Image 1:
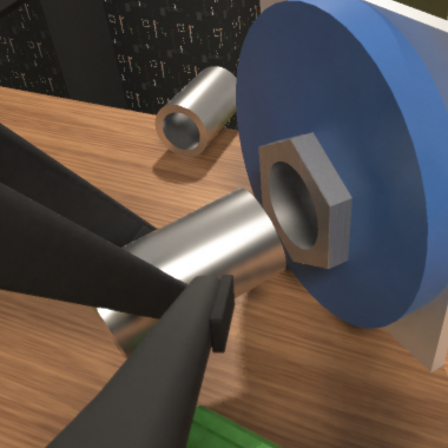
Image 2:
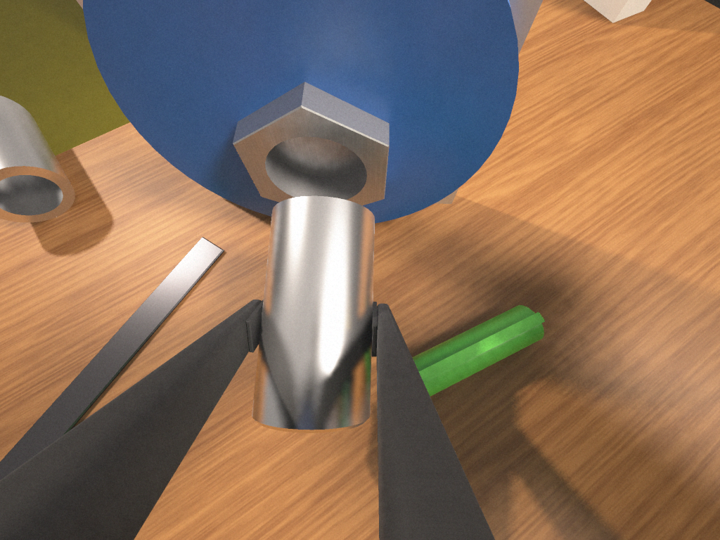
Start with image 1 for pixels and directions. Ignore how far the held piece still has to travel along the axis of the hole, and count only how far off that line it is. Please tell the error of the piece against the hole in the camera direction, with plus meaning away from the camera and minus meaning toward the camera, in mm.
-1.4 mm
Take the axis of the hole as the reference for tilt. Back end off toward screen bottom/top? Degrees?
Toward screen bottom, 7°
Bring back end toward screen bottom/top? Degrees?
Toward screen top, 7°
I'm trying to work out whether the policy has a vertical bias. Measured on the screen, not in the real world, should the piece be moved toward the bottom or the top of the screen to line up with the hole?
Top
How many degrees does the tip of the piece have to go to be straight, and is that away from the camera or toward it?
6°, away from the camera
